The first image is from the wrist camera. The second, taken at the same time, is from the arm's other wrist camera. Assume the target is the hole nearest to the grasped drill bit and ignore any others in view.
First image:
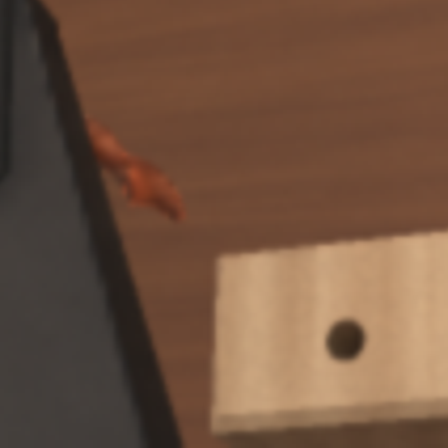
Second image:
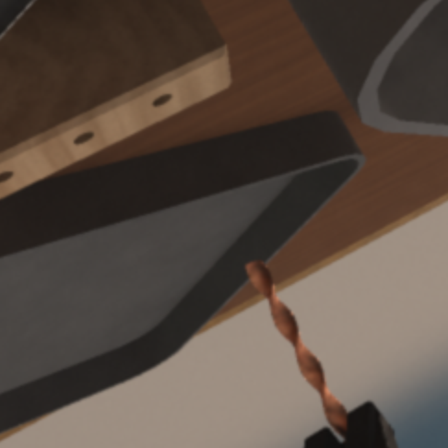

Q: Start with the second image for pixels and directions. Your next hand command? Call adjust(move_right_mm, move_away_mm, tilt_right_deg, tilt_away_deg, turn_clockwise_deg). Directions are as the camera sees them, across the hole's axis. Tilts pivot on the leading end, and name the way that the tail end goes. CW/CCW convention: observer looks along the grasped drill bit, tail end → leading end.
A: adjust(0.0, 0.0, 0, 0, 0)
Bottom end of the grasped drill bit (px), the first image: (170, 207)
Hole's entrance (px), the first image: (345, 340)
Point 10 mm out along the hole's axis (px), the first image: (299, 305)
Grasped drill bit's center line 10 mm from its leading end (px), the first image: (112, 162)
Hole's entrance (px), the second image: (162, 100)
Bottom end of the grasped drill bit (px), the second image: (253, 263)
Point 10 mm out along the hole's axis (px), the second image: (187, 145)
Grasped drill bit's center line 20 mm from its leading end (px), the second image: (308, 363)
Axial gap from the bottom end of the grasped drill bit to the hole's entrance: 35 mm
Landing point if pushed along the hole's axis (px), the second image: (162, 100)
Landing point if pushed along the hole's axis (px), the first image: (345, 340)
